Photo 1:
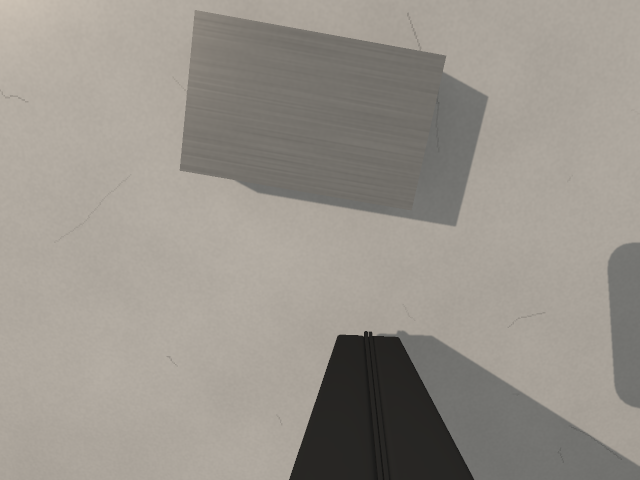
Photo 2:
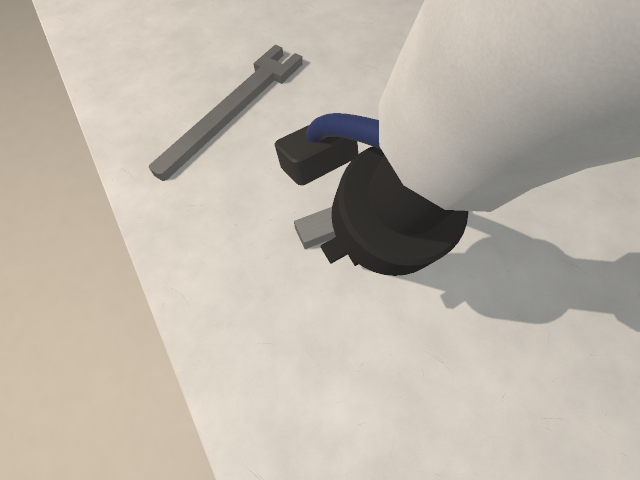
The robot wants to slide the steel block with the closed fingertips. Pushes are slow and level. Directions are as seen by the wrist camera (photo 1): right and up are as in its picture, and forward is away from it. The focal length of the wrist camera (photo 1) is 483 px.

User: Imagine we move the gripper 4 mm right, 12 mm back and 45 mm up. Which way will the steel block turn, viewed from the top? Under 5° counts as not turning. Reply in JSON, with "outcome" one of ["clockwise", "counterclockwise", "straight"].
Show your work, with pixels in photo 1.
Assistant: The push goes from [365, 353] to [396, 123].
In photo 1, it goes mostly up.
The center of mass is at [309, 114].
The push's line passes right of the center of mass.
Pushing up, right of the center of mass, turns it counterclockwise.
Answer: {"outcome": "counterclockwise"}

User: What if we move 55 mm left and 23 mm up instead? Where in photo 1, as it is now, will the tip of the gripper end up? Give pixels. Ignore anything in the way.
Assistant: [101, 243]

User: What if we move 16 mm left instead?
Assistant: [288, 353]
